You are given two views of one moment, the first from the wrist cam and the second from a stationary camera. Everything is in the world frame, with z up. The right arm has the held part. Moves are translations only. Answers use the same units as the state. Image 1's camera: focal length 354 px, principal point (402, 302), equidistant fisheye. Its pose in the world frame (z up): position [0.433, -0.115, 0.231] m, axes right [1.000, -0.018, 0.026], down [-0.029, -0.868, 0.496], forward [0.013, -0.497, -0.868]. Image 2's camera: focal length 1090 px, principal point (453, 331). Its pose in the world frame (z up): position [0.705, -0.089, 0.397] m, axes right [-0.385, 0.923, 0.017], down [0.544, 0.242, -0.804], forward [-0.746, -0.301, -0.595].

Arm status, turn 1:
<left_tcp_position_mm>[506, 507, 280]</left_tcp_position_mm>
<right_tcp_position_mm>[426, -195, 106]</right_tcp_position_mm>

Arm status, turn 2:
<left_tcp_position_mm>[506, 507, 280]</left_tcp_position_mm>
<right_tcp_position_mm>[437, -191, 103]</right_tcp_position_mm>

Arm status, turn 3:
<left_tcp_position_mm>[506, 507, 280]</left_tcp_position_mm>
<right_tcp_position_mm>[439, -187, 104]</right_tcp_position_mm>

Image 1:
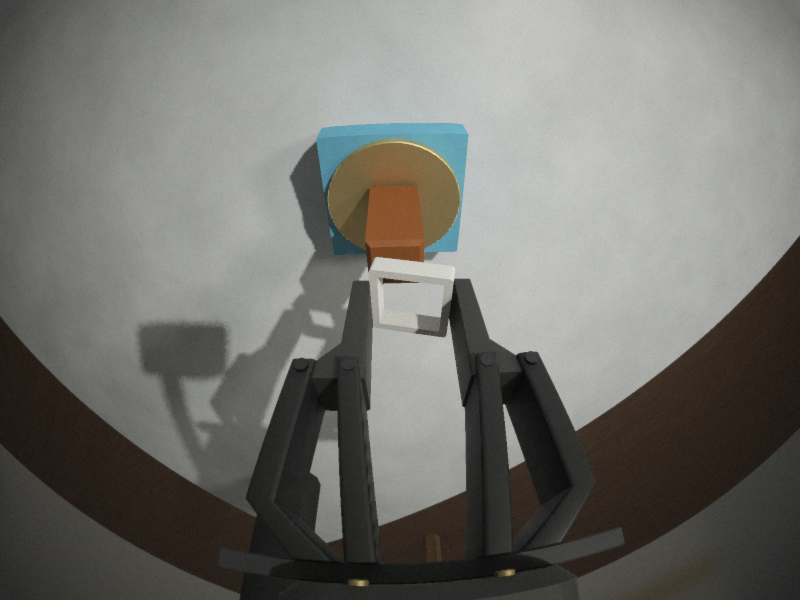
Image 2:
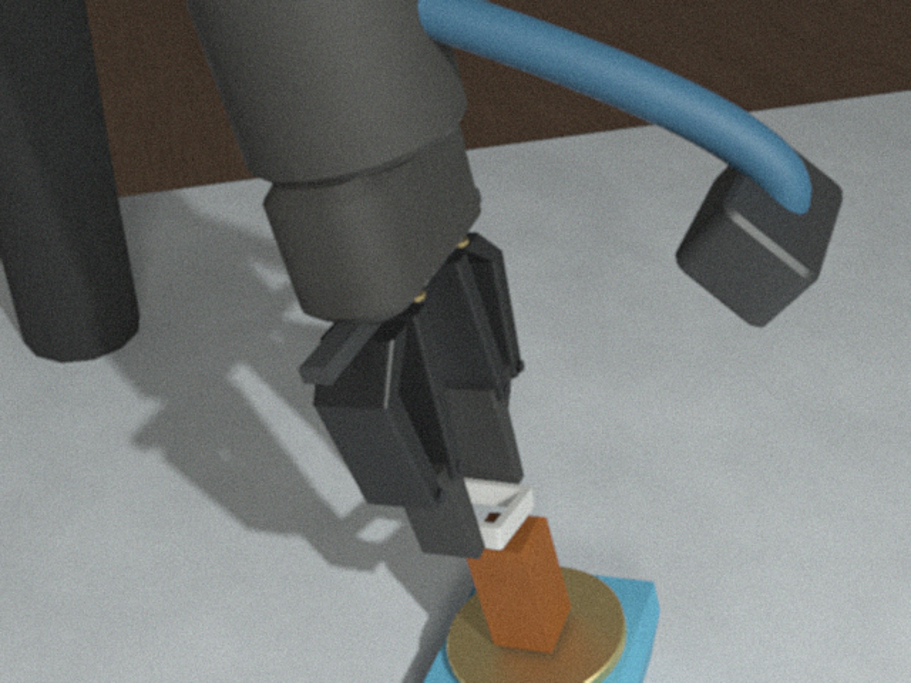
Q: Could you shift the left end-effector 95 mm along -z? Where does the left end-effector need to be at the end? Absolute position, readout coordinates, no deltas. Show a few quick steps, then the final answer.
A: Now at [506, 507, 280]
Move by [0, 0, -95]
x: 506 + 0 = 506
y: 507 + 0 = 507
z: 280 - 95 = 185
So: [506, 507, 185]
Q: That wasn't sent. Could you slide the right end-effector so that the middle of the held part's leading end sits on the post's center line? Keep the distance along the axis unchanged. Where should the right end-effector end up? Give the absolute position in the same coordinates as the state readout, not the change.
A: [432, -182, 106]
